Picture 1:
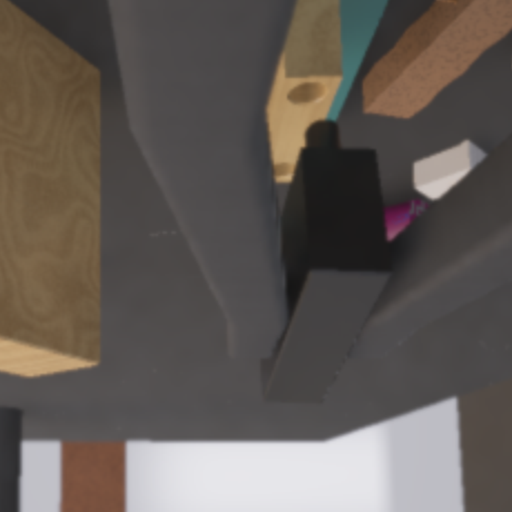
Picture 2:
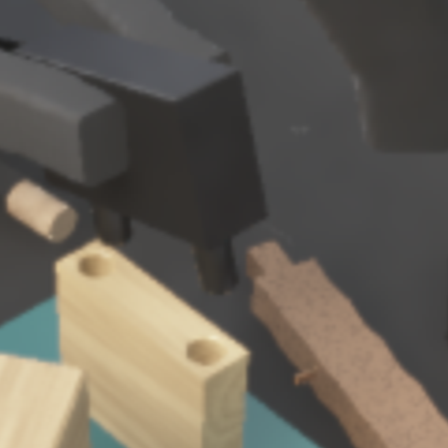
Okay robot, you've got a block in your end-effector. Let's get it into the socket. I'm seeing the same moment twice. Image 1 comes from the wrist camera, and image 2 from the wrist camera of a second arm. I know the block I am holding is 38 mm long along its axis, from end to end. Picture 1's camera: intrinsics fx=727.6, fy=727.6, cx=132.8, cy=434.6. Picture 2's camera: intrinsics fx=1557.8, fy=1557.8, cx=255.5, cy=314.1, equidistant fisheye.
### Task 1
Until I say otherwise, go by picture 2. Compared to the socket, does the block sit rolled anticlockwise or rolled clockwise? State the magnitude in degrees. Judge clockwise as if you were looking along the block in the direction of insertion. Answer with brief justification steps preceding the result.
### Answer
Across its leading end, its midline runs from (152, 270) to (180, 254)
Matched to the socket, that would run from (153, 270) to (179, 254)
So it's rolled about 2° clockwise
So: 2° clockwise
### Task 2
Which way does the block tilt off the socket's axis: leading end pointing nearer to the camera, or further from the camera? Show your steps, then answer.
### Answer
If it were straight, the block would be seen about 49° from end-on
It's seen about 62° from end-on
Its back end leans 62 - 49 = 13° further from the camera, so its leading end points nearer to the camera
So: Nearer
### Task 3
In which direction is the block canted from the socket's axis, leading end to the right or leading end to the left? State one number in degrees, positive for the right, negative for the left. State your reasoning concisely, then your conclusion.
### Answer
Leading end at (166, 262)
30 mm back along its center line: (129, 101)
If it were straight, that would be at (169, 117)
The difference has a component of 40.3 px to the left
At about 6.32 px/mm, that's 40.3 / 6.32 = 6.4 mm
Its back end leans asin(6.4 / 30) = 12° that way, so its leading end points to the right
So: 12
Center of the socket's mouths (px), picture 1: (293, 136)
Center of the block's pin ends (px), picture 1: (304, 186)
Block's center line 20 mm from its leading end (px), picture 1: (310, 267)
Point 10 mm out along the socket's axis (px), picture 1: (294, 183)
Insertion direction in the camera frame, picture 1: [0.00, -0.99, 0.12]
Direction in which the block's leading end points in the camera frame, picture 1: [0.03, -0.91, 0.40]
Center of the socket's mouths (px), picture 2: (149, 306)
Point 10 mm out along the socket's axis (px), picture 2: (149, 262)
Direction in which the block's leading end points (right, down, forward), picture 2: [0.17, 0.84, 0.51]
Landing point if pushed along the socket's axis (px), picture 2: (165, 305)
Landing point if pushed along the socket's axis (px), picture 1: (302, 140)
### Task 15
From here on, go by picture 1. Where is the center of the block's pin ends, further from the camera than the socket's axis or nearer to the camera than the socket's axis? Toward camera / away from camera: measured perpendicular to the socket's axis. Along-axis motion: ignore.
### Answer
Further
